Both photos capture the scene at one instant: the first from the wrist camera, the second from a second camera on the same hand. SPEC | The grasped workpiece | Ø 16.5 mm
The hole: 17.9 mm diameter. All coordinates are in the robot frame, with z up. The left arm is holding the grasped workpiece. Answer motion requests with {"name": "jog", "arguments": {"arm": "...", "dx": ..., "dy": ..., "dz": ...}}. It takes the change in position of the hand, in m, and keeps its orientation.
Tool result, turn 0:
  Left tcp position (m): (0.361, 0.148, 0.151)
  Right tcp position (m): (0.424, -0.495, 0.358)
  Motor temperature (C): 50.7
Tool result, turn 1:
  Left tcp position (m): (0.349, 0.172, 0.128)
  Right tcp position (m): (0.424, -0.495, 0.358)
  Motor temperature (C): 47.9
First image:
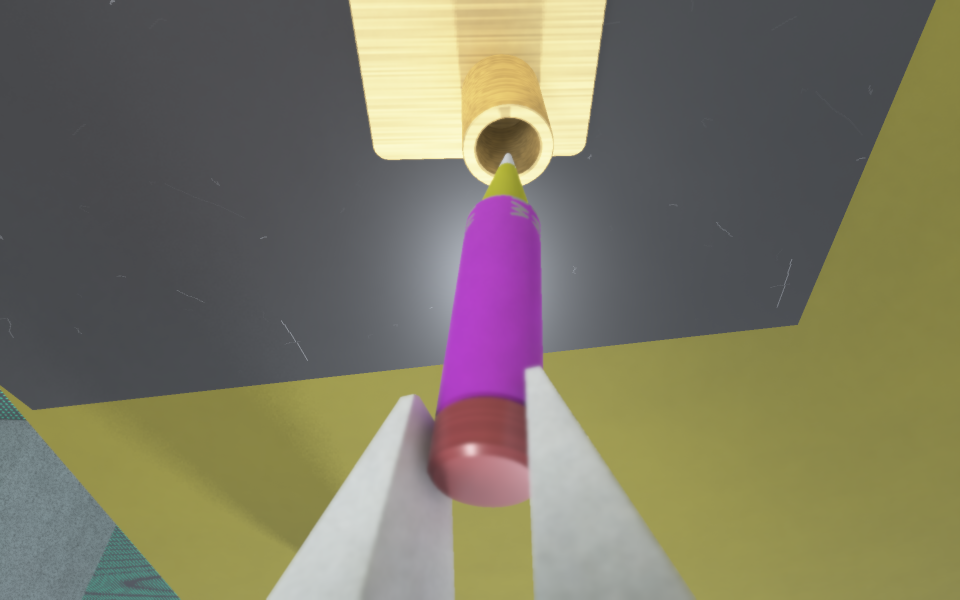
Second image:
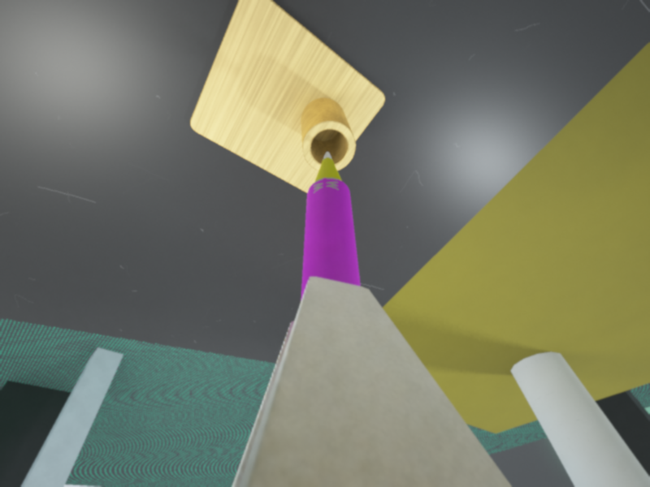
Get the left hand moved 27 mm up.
{"name": "jog", "arguments": {"arm": "left", "dx": 0.000, "dy": 0.000, "dz": 0.027}}
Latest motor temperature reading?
47.9 C
